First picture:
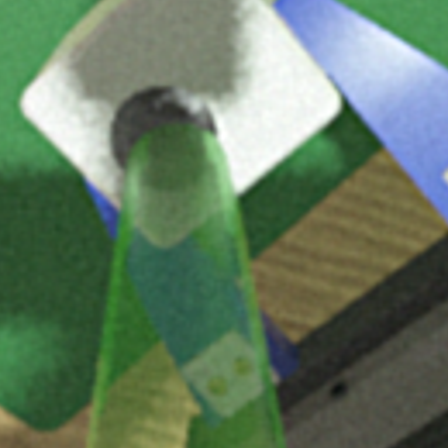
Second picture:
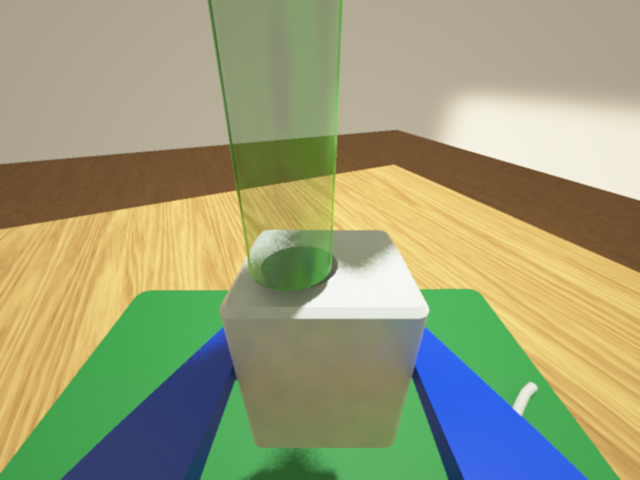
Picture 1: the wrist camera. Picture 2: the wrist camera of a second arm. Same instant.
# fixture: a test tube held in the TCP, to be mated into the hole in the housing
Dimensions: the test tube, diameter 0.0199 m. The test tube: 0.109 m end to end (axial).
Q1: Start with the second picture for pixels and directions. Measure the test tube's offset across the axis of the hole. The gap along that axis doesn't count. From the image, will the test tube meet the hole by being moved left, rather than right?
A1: No
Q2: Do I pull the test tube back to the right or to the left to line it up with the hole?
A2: right
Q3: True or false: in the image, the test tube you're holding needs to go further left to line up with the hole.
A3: False
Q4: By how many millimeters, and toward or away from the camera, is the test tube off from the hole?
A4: 5.6 mm toward the camera.
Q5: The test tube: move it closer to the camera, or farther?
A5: Farther
